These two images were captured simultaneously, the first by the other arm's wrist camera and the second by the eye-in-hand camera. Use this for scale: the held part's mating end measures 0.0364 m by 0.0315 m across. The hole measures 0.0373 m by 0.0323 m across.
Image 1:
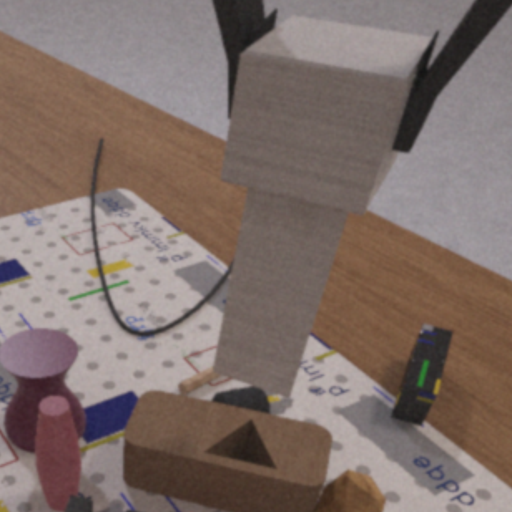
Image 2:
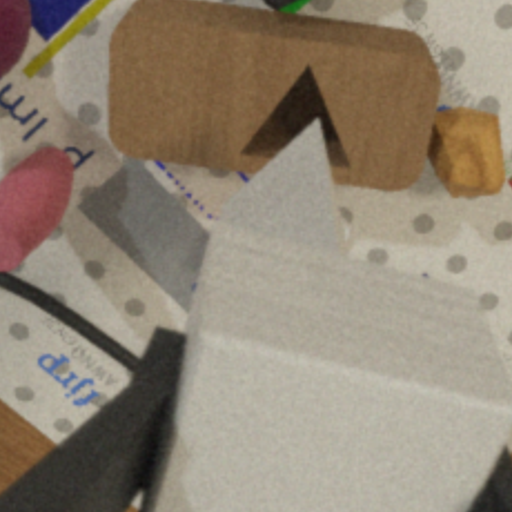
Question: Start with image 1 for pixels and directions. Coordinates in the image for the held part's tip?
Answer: (257, 372)
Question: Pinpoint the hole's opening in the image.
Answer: (243, 446)
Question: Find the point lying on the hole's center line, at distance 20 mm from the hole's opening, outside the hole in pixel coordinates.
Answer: (250, 417)
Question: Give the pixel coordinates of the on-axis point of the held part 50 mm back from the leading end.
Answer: (283, 273)
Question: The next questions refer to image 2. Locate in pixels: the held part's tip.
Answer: (295, 188)
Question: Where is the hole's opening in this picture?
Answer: (300, 130)
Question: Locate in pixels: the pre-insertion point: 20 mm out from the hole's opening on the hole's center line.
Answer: (299, 152)
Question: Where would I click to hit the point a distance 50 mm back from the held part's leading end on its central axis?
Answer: (301, 271)
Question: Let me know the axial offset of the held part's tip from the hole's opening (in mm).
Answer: 47.9 mm
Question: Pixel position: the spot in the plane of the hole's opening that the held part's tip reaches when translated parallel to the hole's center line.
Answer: (296, 130)
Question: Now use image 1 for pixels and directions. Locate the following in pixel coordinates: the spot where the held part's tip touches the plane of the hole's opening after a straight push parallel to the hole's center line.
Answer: (241, 445)
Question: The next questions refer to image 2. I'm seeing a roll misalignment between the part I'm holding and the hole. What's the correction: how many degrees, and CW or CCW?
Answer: 9° CCW
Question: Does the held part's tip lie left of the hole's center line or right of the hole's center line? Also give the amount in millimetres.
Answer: Left, 1.1 mm
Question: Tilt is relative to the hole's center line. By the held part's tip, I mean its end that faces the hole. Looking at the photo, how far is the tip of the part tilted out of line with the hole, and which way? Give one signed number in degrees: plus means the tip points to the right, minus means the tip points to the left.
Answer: -2°
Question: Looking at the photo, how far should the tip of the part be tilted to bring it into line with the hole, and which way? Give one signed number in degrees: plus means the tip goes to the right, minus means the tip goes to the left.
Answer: 2°
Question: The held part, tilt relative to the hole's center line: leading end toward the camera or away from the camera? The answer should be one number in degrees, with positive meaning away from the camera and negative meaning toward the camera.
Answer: 1
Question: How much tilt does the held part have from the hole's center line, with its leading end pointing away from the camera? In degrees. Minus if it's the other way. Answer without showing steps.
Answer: 1
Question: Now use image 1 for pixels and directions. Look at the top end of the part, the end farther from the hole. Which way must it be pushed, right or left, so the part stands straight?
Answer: Left
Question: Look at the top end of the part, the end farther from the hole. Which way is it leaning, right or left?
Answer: Right
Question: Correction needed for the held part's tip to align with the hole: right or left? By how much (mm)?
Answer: Right, 1.1 mm
